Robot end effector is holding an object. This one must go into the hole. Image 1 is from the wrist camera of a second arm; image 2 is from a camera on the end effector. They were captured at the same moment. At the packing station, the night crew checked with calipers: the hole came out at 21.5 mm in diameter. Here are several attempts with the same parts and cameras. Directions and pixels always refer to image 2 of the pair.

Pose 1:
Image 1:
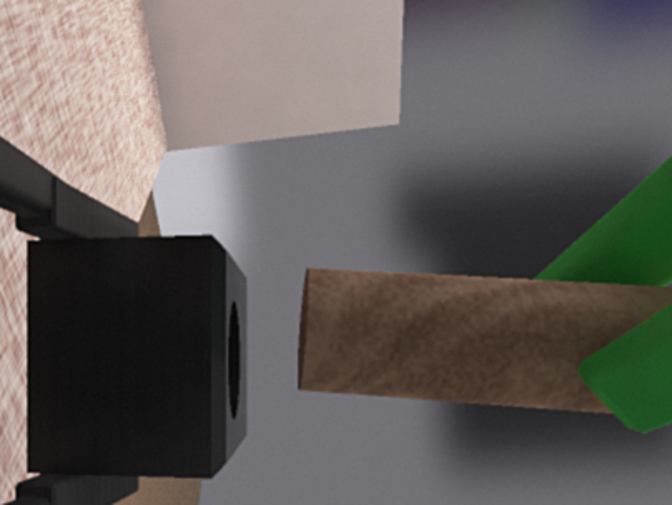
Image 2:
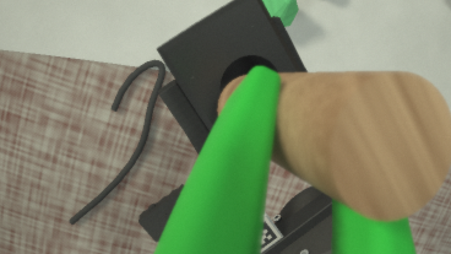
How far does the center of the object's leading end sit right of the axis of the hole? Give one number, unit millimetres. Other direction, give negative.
-3

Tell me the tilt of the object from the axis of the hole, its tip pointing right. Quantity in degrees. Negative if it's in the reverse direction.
-1.7

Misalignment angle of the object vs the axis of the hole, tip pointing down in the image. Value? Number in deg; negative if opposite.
+5.1

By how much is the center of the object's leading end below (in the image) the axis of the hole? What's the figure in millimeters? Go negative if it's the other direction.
+5

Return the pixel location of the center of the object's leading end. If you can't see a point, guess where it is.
(251, 108)

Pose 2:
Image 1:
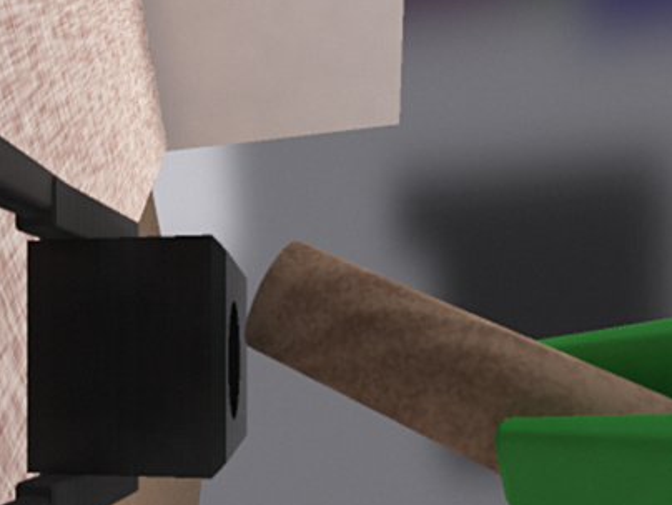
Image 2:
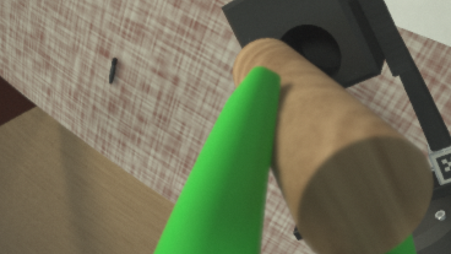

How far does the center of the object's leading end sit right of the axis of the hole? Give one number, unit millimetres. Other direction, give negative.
-12

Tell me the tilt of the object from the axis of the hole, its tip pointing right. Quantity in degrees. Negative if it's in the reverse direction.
-29.5

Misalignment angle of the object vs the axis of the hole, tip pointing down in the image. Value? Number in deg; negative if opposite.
-0.8

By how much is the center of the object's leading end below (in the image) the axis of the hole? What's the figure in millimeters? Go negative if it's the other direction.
+3

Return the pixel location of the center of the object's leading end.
(266, 71)

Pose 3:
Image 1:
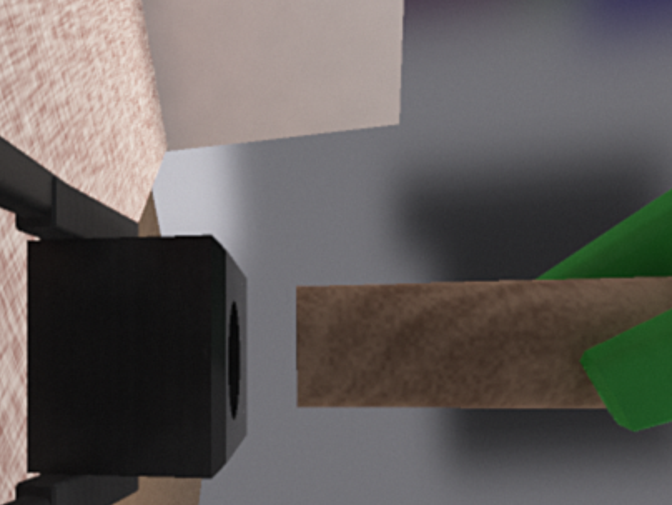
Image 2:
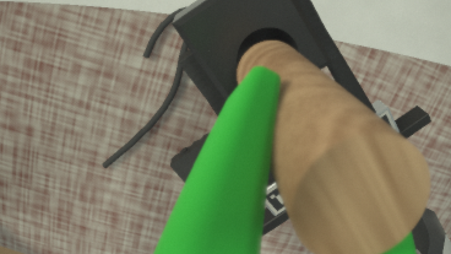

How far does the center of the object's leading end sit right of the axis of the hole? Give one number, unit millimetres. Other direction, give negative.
-1

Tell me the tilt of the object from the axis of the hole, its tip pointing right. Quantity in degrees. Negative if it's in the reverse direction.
+0.9

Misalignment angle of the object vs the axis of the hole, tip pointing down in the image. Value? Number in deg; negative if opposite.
+0.5

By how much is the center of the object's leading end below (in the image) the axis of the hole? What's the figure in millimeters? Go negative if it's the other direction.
+2

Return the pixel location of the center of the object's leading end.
(270, 73)
